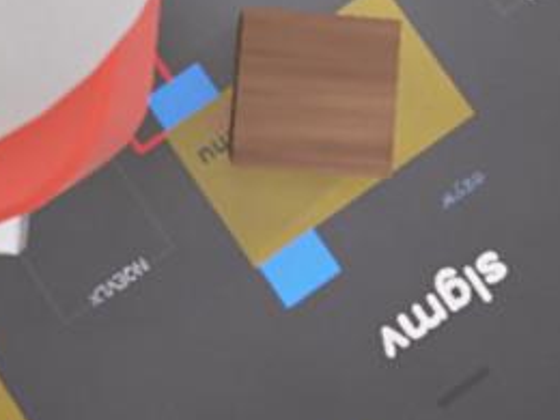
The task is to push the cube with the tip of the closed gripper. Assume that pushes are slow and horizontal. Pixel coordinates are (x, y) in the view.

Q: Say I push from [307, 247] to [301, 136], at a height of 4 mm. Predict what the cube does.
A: It slides along with almost no turn.
